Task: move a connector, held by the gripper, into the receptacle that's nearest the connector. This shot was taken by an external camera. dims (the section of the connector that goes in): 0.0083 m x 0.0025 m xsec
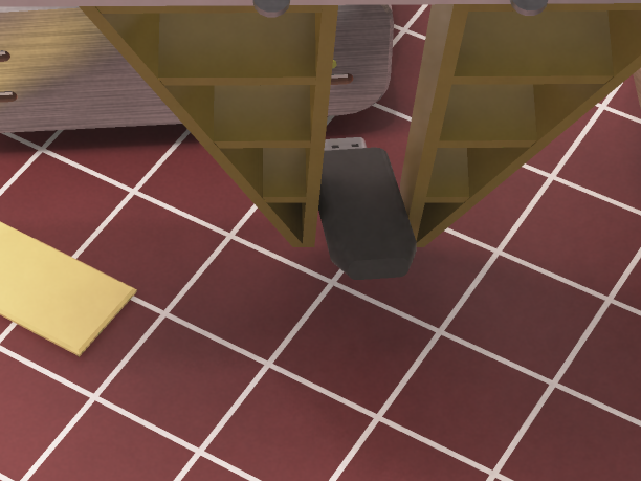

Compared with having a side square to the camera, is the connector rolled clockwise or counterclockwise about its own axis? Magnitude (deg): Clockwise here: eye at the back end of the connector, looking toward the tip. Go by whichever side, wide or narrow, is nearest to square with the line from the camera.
15° clockwise

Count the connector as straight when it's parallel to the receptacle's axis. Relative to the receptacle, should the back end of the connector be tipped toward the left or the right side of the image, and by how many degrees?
Toward the left side, 5 degrees

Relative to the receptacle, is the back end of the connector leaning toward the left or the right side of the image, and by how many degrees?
Toward the right side, 5 degrees

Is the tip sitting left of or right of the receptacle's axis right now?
right

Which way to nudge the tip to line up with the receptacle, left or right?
left

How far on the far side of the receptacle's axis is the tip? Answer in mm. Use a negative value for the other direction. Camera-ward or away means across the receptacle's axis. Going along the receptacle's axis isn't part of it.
-0.2

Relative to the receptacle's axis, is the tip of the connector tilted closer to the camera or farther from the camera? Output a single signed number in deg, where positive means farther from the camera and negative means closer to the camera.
17
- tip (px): [342, 143]
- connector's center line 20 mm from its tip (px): [357, 196]
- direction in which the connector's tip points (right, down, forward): [-0.05, -0.56, 0.83]
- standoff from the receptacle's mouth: 17.7 mm
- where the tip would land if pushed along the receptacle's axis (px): [335, 78]
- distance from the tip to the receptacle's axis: 0.9 mm
